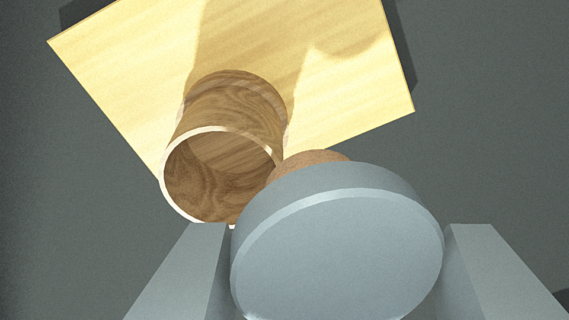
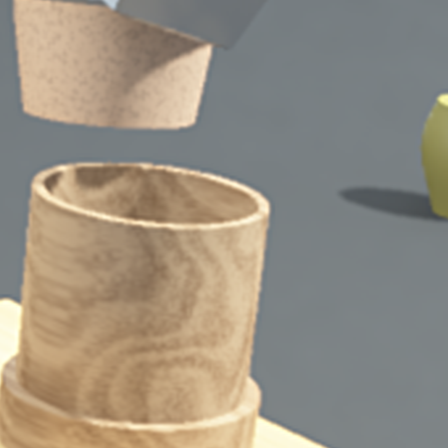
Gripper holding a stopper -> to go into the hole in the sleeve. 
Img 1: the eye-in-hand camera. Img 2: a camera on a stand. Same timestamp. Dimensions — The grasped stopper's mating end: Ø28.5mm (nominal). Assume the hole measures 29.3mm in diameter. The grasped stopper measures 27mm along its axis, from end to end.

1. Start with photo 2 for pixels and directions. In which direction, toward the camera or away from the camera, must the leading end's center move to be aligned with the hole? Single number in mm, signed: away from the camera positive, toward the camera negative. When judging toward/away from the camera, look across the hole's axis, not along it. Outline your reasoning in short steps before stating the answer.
Photo 2: leading end at (109,115), hole at (151,193)
Photo 1: leading end at (313,192), hole at (221,182)
Let g be the gap along the axis, d the offset away from photo 2's camera, and s the offset to the right in photo 2
s ≈ -7.0 mm
In photo 2 it looks 10.6 mm out along the axis: 0.97 g + 0.25 d = 10.6
In photo 1 it looks 22.1 mm across the axis (right is positive): 1.0 d - 0.04 s = 22.1
Solving: g = 5.3 mm, d = 21.8 mm
So: -21.8
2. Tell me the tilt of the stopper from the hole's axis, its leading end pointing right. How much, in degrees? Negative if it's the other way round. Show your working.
Leading end at (109,115)
10 mm back along its center line: (114,45)
If it were straight, that would be at (116,46)
The difference has a component of 2.5 px left
At about 7.06 px/mm, that's 2.5 / 7.06 = 0.4 mm
Its back end leans asin(0.4 / 10) = 2° that way, so its leading end points right
So: 2
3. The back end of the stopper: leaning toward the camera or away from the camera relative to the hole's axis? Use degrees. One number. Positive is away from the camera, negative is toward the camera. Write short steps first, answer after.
Leading end at (109,115)
10 mm back along its center line: (114,45)
If it were straight, that would be at (116,46)
The difference has a component of 1.2 px away from the camera
At about 1.32 px/mm, that's 1.2 / 1.32 = 0.9 mm
Its back end leans asin(0.9 / 10) = 5° that way, so its leading end points toward the camera
So: 5
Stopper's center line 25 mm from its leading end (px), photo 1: (337,271)
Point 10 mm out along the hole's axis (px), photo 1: (216,206)
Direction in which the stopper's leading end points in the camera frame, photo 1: [-0.12, -0.51, 0.85]
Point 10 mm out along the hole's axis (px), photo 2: (159,121)
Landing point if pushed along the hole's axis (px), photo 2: (105,150)
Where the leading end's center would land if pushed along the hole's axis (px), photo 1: (311,180)
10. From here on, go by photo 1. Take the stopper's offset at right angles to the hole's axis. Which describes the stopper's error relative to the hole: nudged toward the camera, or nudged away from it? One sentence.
It's nudged toward the camera.
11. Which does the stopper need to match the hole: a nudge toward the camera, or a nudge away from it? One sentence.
It needs a nudge away from the camera.
